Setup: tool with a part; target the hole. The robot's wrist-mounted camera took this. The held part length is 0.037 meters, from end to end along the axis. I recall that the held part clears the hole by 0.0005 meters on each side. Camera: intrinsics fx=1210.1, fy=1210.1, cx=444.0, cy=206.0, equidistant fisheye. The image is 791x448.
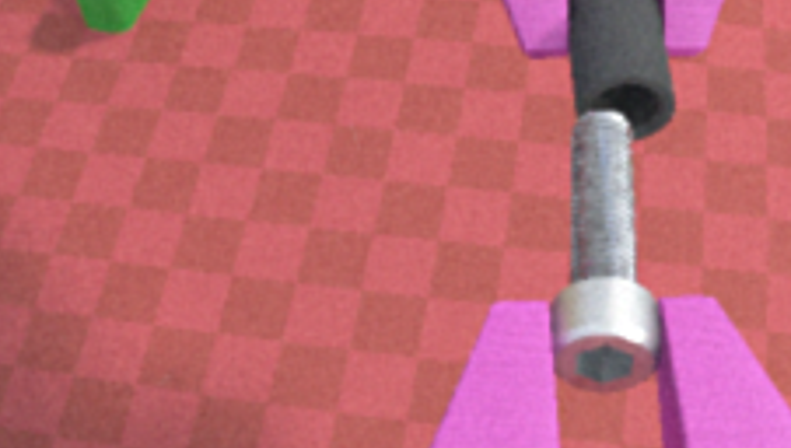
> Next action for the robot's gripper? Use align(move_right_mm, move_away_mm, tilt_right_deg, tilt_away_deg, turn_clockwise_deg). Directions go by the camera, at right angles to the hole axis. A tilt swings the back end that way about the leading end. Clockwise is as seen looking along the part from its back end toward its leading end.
align(3.6, 1.2, 4, 7, 0)
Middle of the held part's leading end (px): (601, 132)
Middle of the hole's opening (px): (626, 111)
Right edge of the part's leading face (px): (630, 129)
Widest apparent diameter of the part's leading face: 59 px
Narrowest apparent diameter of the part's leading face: 44 px
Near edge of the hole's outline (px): (623, 88)
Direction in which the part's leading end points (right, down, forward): [0.08, -0.72, 0.69]

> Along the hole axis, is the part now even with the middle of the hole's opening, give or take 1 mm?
No
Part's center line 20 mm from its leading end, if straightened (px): (615, 257)
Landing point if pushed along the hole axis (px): (598, 108)
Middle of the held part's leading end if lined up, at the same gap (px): (629, 134)
